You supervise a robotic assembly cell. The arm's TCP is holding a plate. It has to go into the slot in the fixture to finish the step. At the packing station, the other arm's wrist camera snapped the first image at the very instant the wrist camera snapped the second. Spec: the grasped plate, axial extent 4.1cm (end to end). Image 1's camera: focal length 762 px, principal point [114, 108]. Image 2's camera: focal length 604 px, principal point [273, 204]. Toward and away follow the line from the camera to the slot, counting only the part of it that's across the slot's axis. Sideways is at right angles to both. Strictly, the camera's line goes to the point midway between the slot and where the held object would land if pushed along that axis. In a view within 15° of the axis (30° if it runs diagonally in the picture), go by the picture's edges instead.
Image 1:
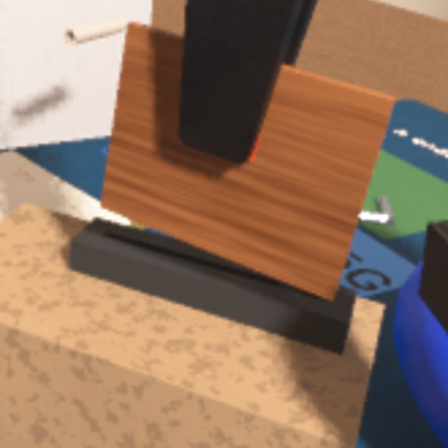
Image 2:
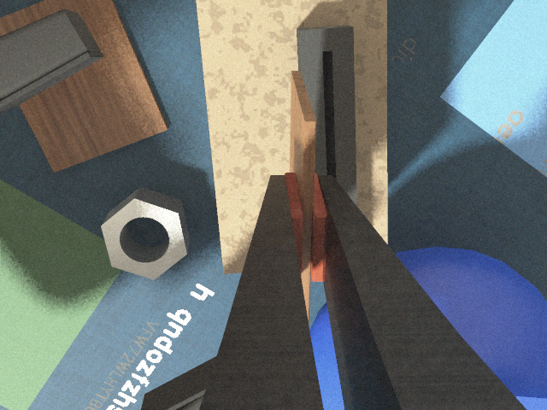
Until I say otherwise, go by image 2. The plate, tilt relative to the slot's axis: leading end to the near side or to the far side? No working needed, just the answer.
near side
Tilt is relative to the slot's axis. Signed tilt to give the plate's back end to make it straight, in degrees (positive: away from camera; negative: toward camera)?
-4°
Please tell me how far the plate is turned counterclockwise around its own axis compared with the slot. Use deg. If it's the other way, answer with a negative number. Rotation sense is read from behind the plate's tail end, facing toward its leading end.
-4
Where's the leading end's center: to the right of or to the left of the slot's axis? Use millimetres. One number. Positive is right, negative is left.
-10.9
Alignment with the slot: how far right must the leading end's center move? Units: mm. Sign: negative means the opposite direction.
+10.9
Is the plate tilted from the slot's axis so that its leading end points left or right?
right
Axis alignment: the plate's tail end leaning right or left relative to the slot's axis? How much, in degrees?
left, 4 deg
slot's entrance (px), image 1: [209, 264]
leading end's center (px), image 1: [210, 249]
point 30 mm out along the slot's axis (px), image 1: [226, 137]
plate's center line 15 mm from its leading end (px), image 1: [224, 185]
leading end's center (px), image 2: [293, 173]
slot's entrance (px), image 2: [330, 150]
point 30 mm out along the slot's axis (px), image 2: [351, 184]
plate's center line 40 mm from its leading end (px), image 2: [305, 249]
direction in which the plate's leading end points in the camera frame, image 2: [-0.03, -0.40, 0.91]
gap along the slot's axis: 9.8 mm
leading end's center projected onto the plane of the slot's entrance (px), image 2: [290, 162]
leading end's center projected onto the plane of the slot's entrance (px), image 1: [205, 291]
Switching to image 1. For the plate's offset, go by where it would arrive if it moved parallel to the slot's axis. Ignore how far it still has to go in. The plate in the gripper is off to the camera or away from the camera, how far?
To the camera, 11.1 mm.
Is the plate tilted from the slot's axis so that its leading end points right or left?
left
